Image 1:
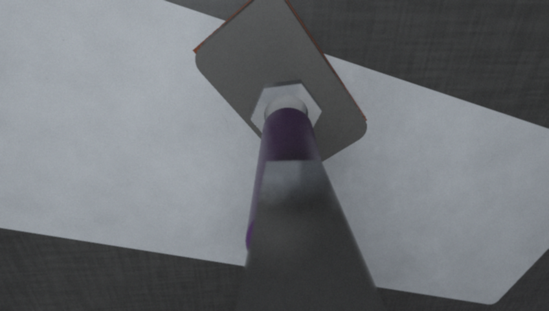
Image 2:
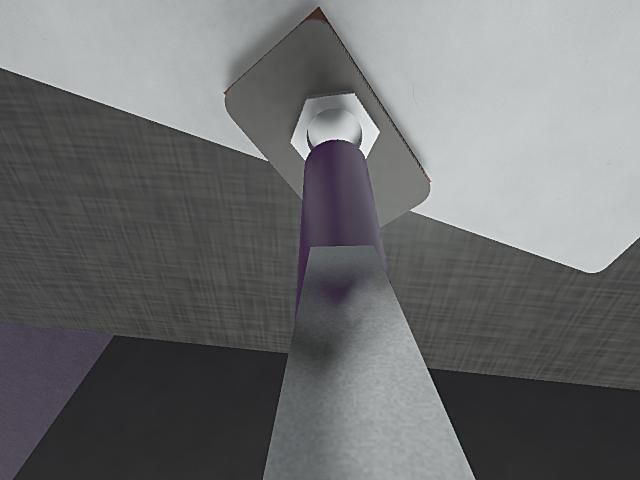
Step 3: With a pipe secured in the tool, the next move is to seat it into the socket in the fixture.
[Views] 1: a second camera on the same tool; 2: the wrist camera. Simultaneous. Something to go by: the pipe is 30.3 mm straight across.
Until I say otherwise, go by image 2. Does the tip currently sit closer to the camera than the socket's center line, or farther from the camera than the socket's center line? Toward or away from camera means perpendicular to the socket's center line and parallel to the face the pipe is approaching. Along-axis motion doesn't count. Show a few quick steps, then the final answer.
Image 2: tip at (335, 168), socket at (334, 137)
Image 1: tip at (287, 131), socket at (286, 115)
Let g be the gap along the axis, d the offset away from image 2's camera, and s the offset to the right in image 2
s ≈ 0.4 mm
In image 2 it looks 14.6 mm out along the axis: 0.29 g + 0.96 d = 14.6
In image 1 it looks 9.7 mm out along the axis: 0.43 g - 0.9 d - 0.07 s = 9.7
Solving: g = 33.4 mm, d = 5.1 mm
Answer: farther

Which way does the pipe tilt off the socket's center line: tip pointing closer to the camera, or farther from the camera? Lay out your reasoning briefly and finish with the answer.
Tip at (335, 168)
50 mm back along its center line: (340, 234)
If it were straight, that would be at (336, 219)
The difference has a component of 15.5 px farther from the camera
At about 2.29 px/mm, that's 15.5 / 2.29 = 6.8 mm
Its tail end leans asin(6.8 / 50) = 8° that way, so its tip points closer to the camera
Answer: closer

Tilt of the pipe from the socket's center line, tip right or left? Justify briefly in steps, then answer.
Tip at (335, 168)
50 mm back along its center line: (340, 234)
If it were straight, that would be at (336, 219)
The difference has a component of 3.5 px right
At about 2.66 px/mm, that's 3.5 / 2.66 = 1.3 mm
Its tail end leans asin(1.3 / 50) = 1° that way, so its tip points left
Answer: left

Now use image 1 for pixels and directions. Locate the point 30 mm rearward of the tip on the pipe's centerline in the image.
(288, 152)

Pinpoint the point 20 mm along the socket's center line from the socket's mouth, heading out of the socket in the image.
(287, 129)

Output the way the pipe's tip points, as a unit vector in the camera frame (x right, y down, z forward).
[0.02, -0.42, 0.91]

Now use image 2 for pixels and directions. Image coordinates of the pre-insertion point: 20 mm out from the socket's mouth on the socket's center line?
(334, 149)

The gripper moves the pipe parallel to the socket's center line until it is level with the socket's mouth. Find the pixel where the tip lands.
(335, 146)

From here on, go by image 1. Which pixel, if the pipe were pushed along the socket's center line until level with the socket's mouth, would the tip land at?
(285, 109)

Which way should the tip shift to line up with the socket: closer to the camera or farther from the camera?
farther

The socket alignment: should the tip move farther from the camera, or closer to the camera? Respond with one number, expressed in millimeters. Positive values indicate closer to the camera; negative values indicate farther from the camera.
-5.2
